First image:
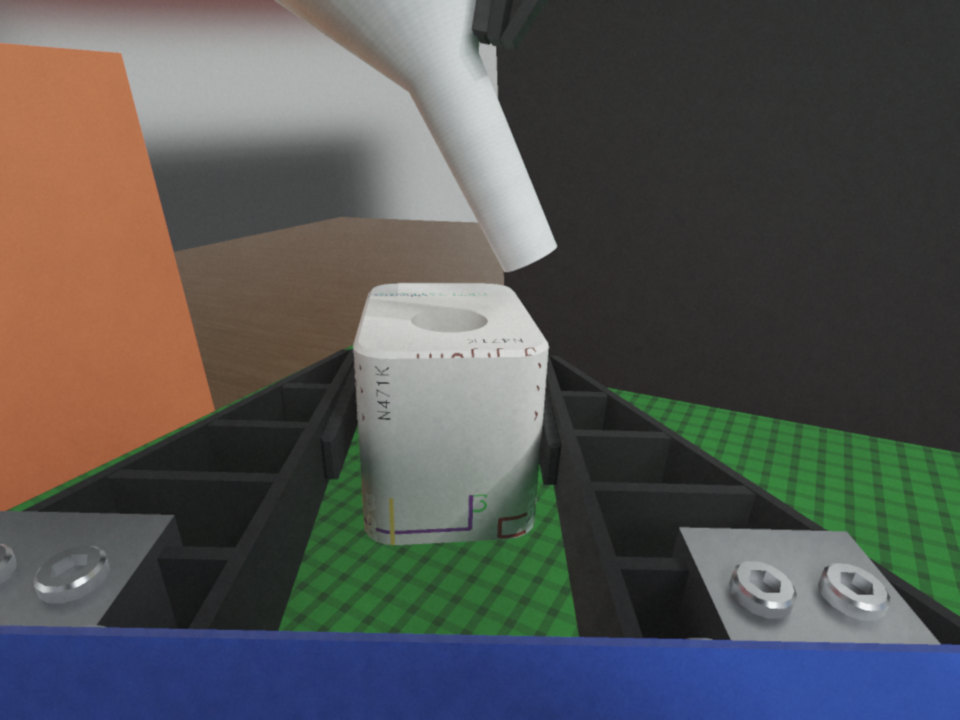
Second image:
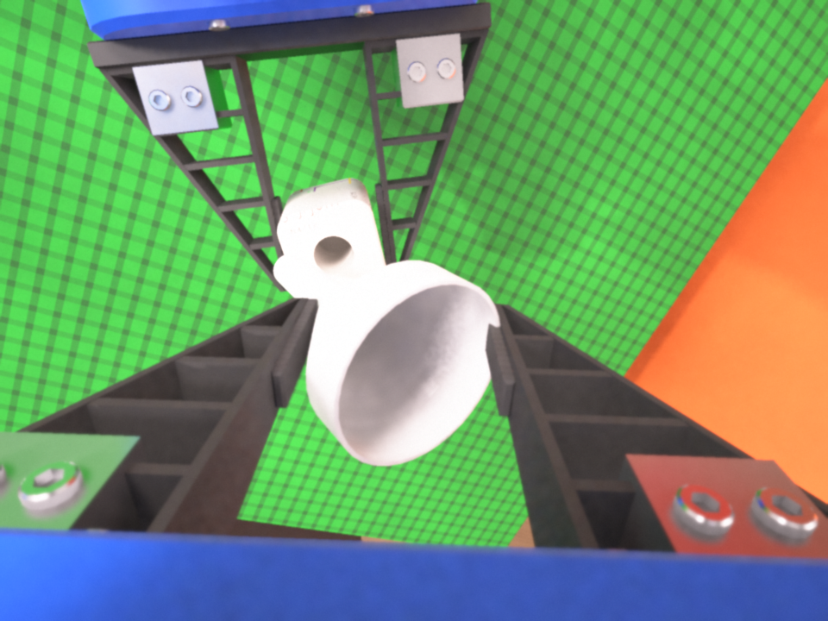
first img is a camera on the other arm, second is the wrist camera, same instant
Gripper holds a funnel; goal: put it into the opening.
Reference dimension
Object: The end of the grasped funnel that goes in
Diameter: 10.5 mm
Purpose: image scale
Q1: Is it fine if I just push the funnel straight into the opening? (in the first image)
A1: Not yet. Tilt the funnel's rear end 28° right and 4° closer to the camera, pivoting on its tip. Shift the funnel 11.7 mm left and 1.1 mm farther from the camera. Then guide it straight in.
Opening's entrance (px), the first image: (449, 320)
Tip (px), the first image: (530, 258)
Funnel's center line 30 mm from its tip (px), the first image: (433, 52)
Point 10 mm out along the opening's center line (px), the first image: (450, 255)
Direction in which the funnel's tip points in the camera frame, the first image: [0.45, 0.85, 0.27]
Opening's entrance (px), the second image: (334, 255)
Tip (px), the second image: (289, 269)
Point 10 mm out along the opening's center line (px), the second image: (333, 268)
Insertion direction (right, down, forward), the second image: [-0.15, -0.45, 0.88]
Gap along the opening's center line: 10.1 mm
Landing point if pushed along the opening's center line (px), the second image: (292, 256)
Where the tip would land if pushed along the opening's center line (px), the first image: (526, 324)
